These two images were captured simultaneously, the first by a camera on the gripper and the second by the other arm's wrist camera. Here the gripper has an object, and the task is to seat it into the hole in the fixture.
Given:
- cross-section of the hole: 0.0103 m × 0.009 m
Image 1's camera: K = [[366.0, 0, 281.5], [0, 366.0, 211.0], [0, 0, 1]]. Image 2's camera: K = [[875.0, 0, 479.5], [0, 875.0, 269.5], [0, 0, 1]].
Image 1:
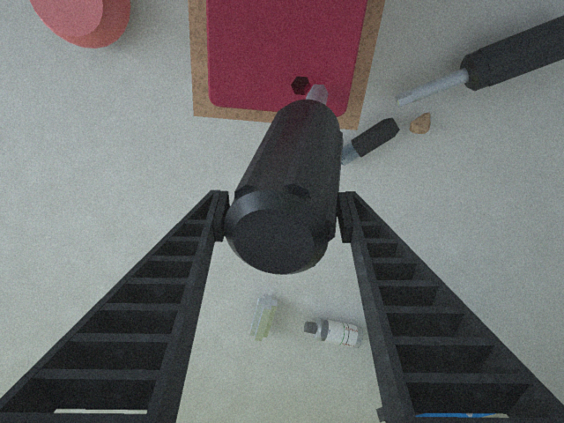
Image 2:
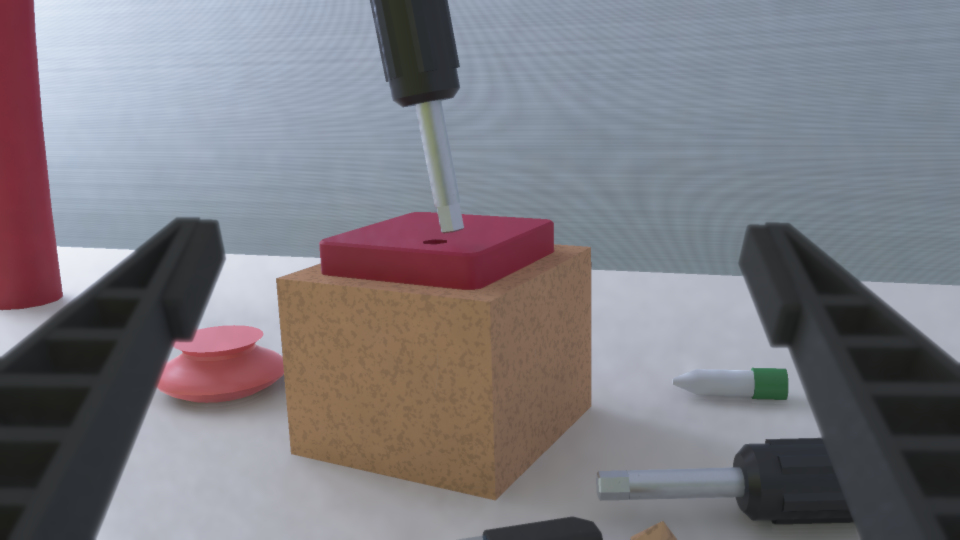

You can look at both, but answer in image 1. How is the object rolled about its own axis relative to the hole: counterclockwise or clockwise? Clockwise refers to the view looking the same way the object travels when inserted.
counterclockwise
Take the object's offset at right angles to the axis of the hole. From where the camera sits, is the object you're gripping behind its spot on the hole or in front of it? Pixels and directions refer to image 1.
Behind
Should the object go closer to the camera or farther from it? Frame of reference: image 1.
Closer
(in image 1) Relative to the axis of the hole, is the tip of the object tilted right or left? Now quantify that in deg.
right, 9°
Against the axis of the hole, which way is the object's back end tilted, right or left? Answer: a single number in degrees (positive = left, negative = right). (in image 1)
+9
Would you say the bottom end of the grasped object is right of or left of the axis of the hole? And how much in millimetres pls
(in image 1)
right, 7.7 mm
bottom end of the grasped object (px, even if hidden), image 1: (318, 92)
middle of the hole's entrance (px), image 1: (300, 85)
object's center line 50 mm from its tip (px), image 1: (306, 131)
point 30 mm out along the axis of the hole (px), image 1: (303, 105)
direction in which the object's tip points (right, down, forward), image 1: [0.17, -0.56, 0.81]
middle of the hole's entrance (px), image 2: (435, 241)
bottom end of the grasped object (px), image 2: (452, 230)
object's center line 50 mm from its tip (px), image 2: (426, 95)
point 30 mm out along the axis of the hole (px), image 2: (431, 162)
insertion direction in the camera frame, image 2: [0.03, 0.97, 0.23]
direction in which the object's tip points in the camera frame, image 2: [0.18, 0.97, 0.16]
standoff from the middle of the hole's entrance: 4.9 mm
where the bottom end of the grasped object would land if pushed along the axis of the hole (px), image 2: (453, 244)
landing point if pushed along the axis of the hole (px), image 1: (317, 89)
